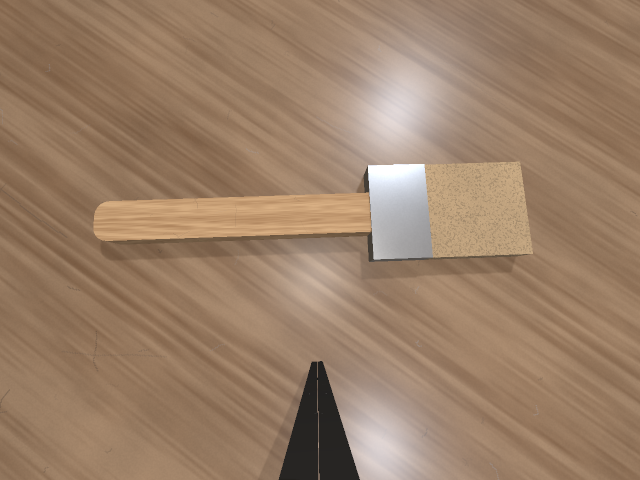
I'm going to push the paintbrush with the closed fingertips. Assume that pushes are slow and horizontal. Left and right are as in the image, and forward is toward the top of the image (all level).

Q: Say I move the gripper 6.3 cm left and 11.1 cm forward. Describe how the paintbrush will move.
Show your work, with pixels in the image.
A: The push goes from (317, 369) to (186, 127).
In the image, it goes mostly up.
The center of mass is at (354, 215).
The push's line passes left of the center of mass.
Pushing up, left of the center of mass, turns it clockwise.
Answer: It slides, and turns clockwise by about 25° (seen from above).
